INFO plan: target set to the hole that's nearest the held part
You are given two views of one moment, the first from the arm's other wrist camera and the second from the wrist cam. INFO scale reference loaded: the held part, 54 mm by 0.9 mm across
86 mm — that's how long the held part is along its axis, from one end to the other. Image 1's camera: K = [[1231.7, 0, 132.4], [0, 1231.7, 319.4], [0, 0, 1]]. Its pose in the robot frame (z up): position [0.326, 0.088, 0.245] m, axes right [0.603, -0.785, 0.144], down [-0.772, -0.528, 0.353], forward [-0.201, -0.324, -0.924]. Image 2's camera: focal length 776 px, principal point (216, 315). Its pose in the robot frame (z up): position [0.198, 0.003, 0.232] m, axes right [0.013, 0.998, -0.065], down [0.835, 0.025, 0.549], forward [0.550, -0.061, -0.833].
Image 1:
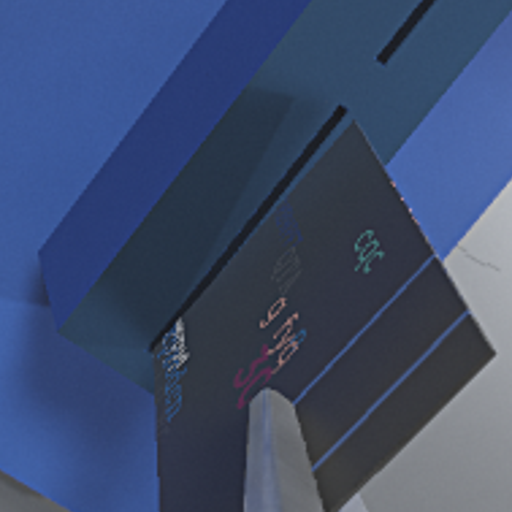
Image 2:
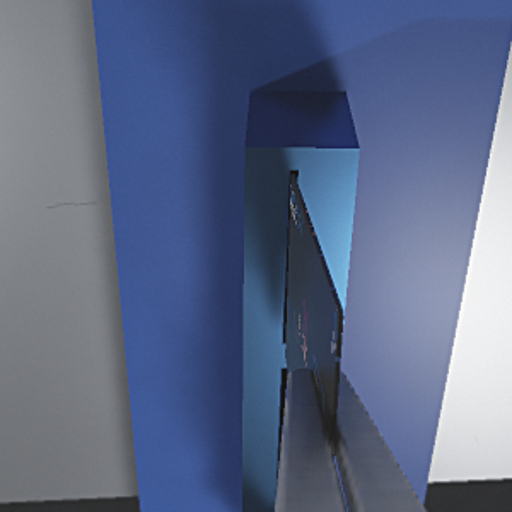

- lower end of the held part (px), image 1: (251, 240)
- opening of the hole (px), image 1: (245, 233)
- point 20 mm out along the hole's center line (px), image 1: (273, 269)
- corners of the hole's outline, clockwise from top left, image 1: (338, 108), (346, 114), (156, 353), (149, 348)
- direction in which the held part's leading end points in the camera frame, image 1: [0.00, -0.42, 0.91]
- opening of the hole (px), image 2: (289, 262)
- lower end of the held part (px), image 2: (289, 270)
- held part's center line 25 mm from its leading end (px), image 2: (298, 307)
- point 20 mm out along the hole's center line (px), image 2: (290, 300)
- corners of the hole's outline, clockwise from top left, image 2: (290, 173), (297, 173), (289, 341), (283, 341)
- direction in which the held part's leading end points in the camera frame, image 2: [0.00, -0.42, 0.91]
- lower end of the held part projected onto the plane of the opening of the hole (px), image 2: (289, 263)
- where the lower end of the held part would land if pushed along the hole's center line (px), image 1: (245, 233)
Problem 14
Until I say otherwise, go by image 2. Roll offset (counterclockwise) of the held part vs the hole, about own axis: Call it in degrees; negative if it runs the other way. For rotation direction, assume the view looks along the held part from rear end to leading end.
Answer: 0
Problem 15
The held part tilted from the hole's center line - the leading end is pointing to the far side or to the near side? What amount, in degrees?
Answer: 8° to the far side
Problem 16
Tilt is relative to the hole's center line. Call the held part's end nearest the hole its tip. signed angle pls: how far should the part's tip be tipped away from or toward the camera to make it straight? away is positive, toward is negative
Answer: -8°
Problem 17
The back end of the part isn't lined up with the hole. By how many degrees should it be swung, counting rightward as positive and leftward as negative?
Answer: -4°
